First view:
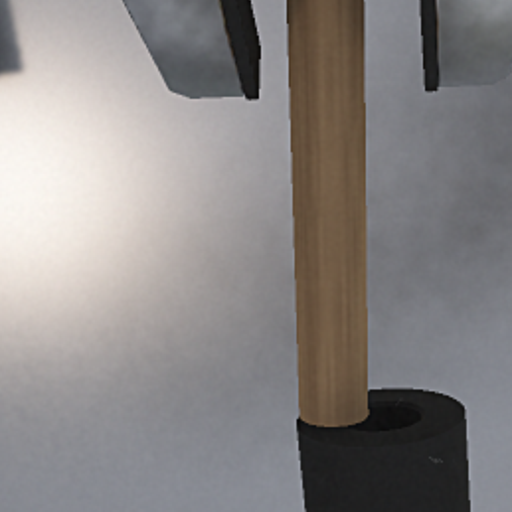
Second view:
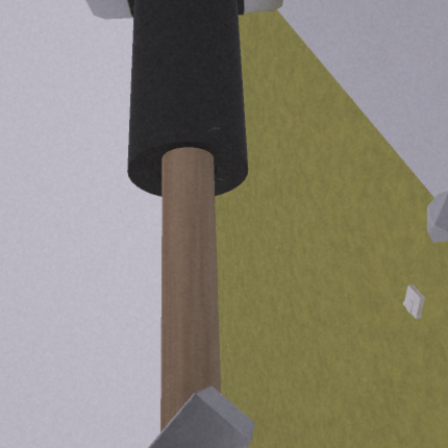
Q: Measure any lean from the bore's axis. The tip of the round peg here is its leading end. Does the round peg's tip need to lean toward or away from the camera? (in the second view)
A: It needs to lean away from the camera.
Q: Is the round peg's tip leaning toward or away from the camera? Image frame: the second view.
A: It's leaning toward the camera.
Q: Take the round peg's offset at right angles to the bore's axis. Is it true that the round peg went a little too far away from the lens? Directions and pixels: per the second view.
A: No
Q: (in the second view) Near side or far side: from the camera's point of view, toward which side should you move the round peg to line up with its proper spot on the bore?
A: Far side
